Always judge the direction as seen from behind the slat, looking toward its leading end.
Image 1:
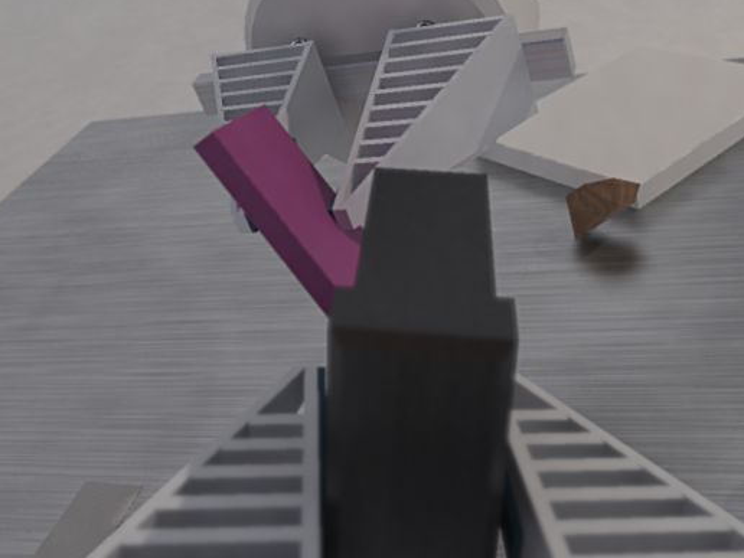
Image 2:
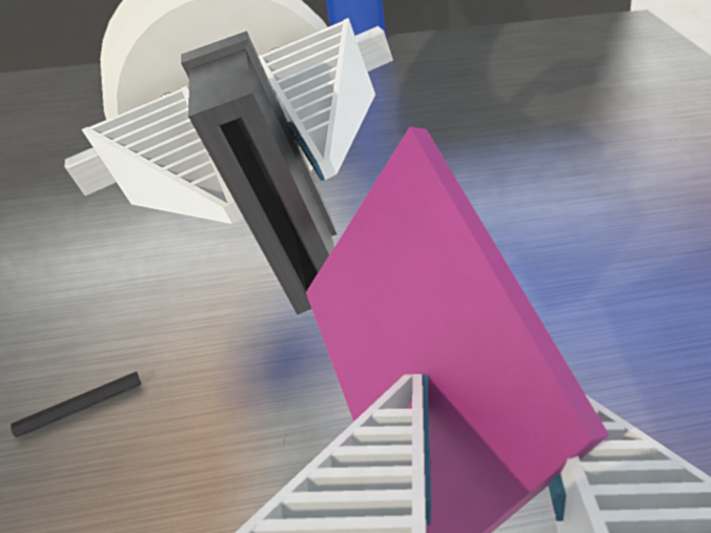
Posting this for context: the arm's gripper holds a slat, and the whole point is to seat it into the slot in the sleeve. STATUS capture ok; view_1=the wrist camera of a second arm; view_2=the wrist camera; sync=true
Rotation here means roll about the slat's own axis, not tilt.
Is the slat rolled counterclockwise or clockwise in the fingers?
Clockwise
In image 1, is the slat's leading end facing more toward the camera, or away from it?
Toward
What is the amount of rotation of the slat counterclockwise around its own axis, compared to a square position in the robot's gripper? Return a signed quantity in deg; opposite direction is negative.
-31
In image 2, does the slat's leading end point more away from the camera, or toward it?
Away
